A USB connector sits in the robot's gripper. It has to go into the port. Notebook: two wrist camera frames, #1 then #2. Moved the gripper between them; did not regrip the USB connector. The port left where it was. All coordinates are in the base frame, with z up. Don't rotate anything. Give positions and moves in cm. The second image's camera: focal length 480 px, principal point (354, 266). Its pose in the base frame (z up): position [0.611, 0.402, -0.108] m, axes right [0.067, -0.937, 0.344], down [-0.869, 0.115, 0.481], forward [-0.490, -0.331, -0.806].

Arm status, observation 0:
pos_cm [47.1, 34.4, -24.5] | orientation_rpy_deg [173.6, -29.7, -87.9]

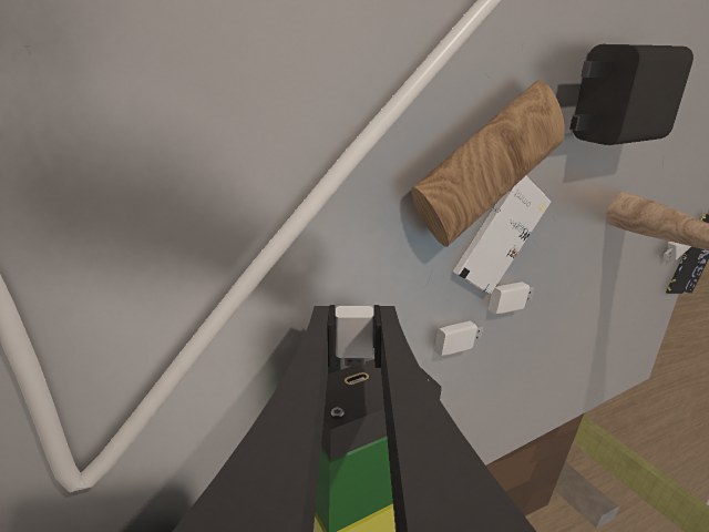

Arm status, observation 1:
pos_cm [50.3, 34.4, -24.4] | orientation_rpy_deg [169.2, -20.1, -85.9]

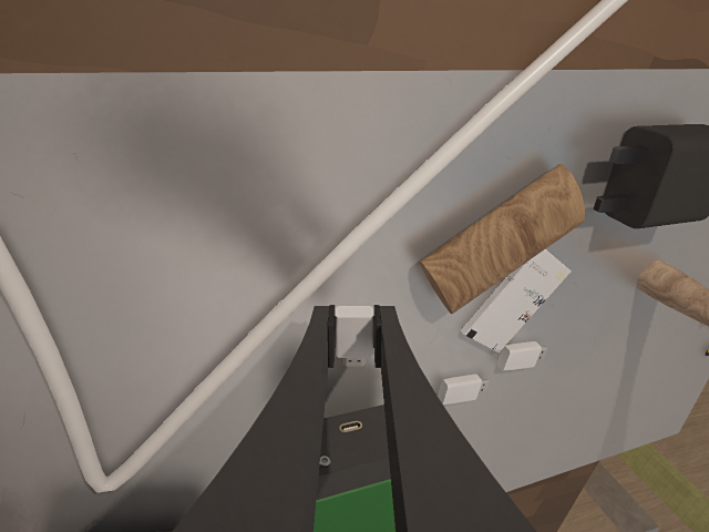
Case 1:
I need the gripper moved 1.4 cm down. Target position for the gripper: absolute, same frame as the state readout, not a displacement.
[50.3, 34.4, -25.8]
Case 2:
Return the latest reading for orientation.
[169.2, -20.1, -85.9]
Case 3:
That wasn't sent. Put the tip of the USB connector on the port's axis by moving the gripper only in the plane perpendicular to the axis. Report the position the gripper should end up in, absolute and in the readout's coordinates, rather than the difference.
[50.3, 34.2, -24.7]
